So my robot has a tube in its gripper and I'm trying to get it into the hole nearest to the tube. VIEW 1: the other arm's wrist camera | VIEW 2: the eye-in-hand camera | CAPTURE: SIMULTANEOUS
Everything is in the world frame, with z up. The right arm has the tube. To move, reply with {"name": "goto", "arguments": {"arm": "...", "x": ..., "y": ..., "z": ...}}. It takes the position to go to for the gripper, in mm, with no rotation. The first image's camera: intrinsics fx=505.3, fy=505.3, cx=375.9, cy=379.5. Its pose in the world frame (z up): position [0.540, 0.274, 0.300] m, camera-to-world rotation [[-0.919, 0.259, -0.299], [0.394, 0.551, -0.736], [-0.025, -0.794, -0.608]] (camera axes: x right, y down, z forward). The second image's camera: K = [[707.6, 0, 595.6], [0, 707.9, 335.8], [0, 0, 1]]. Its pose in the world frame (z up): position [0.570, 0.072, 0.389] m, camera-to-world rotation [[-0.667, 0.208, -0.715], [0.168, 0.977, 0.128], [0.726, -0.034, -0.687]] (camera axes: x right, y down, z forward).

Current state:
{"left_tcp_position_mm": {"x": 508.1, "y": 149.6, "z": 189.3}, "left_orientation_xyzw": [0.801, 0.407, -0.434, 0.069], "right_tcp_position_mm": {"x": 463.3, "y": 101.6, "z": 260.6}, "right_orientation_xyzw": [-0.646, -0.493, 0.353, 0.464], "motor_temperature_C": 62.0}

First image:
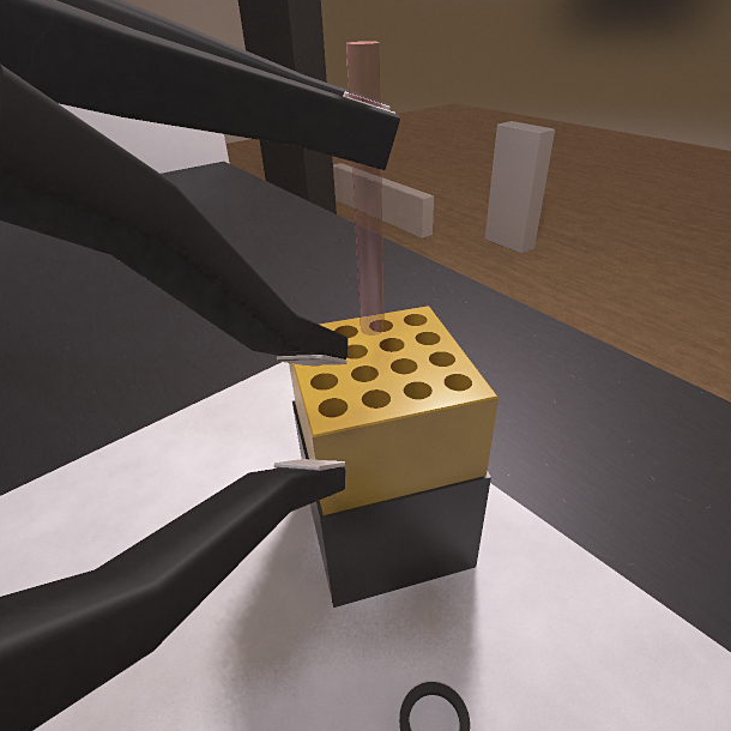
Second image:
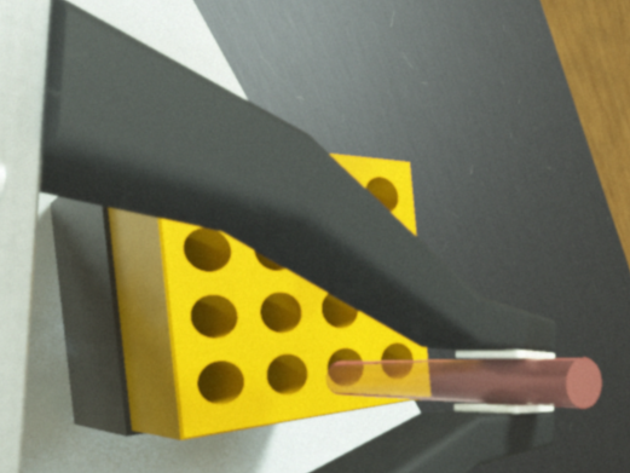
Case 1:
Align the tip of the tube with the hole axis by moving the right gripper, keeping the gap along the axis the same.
{"name": "goto", "arguments": {"arm": "right", "x": 462.3, "y": 100.8, "z": 260.6}}

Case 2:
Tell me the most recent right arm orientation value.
[-0.646, -0.493, 0.353, 0.464]

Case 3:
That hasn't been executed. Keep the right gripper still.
{"name": "goto", "arguments": {"arm": "right", "x": 463.3, "y": 101.6, "z": 260.6}}
